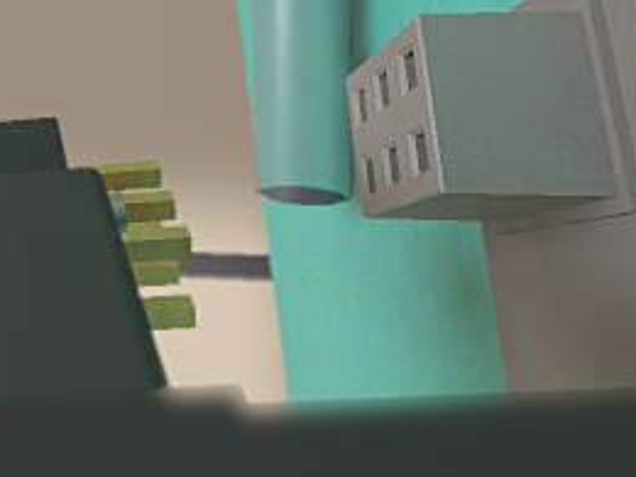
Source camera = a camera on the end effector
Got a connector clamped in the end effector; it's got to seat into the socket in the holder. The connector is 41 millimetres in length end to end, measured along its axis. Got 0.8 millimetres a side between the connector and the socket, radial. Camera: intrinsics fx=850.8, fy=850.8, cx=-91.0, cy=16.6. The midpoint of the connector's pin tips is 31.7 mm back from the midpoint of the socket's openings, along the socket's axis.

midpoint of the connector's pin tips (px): x=175, y=237
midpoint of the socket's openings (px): x=385, y=126
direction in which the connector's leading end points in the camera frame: [0.99, -0.10, -0.12]
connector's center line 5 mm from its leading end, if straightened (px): x=144, y=236
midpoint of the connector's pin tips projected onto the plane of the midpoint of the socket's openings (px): x=382, y=244
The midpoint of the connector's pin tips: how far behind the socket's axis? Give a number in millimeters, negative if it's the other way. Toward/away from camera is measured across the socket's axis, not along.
6.4
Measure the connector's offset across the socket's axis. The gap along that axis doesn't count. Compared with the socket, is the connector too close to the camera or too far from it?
Too far
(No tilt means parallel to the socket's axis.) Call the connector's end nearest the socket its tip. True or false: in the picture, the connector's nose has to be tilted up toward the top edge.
False
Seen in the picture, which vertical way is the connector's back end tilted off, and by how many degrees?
Down, 6°
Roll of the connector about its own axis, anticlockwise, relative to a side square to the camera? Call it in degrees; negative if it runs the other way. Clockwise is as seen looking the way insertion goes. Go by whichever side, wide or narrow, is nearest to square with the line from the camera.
-30
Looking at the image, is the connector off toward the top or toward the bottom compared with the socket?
It's off toward the bottom of the image.
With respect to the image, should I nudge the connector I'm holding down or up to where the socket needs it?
up
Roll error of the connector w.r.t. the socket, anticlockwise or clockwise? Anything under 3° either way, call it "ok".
clockwise
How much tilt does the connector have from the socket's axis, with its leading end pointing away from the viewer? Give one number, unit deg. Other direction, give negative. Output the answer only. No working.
4
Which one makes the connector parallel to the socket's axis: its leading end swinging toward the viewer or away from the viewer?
toward
